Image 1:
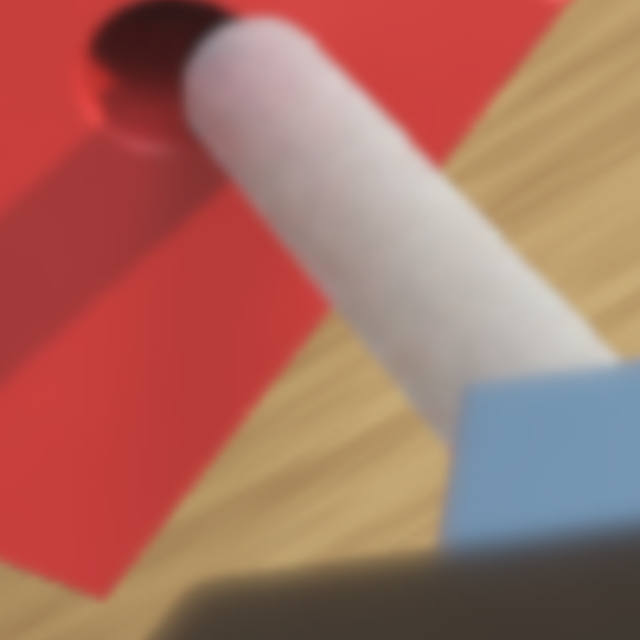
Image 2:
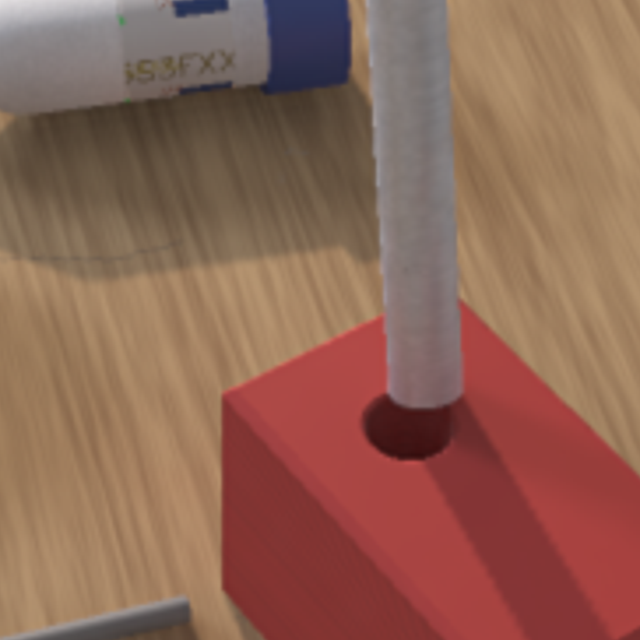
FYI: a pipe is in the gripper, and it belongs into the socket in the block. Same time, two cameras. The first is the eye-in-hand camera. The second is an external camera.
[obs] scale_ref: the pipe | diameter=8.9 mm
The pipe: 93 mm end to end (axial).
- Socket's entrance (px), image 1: (173, 75)
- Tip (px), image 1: (255, 89)
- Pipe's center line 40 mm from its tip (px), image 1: (489, 357)
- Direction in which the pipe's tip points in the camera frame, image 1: [-0.43, -0.42, 0.80]
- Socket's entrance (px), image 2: (409, 424)
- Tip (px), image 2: (426, 389)
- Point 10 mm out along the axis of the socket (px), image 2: (413, 367)
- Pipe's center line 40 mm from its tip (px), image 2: (410, 80)
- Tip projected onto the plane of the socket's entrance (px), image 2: (425, 397)
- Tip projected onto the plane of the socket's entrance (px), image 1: (253, 76)
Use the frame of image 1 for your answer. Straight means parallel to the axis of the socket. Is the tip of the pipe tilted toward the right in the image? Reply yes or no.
no
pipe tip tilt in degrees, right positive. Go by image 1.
-14
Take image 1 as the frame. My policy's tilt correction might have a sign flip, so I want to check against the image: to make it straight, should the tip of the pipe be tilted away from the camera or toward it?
The tip should be tilted toward the camera.
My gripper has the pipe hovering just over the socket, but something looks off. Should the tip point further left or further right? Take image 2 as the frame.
Further left.
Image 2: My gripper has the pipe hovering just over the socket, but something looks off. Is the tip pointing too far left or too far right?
Too far right.
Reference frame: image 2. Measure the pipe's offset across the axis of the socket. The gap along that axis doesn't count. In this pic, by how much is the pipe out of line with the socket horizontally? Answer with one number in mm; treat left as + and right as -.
-1.7 mm
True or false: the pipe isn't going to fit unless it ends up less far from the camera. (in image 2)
True
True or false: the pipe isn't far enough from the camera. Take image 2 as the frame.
False
